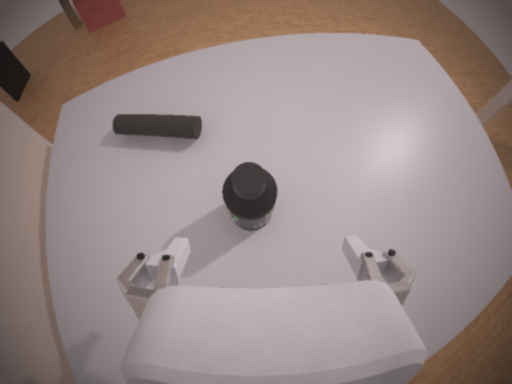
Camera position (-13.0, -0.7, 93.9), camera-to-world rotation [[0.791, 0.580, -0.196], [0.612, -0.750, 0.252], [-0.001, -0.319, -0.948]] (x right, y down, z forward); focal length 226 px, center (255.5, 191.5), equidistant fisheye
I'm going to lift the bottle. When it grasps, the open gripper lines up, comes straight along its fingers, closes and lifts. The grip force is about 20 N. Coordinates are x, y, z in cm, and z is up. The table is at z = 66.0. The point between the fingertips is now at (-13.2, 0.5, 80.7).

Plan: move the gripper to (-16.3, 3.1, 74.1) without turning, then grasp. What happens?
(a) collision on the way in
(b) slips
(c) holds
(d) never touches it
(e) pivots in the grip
b
